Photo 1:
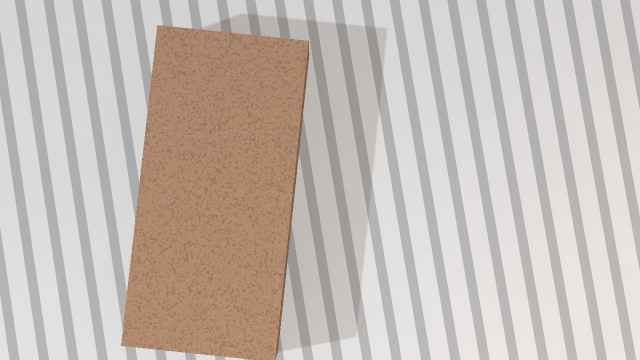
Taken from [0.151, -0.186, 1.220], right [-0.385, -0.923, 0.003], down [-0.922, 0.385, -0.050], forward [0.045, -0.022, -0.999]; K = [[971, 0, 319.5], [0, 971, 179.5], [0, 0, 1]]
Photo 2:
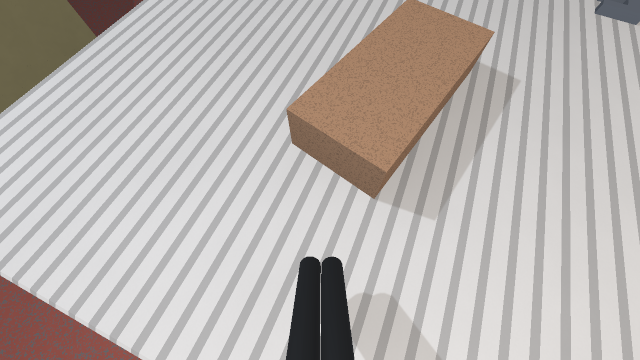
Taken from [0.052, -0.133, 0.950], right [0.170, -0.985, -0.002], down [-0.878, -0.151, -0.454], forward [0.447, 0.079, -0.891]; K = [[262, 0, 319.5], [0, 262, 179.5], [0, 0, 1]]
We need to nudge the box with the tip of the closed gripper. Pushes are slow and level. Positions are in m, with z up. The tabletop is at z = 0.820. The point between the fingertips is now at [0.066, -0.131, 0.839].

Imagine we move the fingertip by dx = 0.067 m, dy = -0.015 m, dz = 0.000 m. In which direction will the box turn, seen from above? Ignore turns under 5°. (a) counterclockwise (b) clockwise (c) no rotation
c
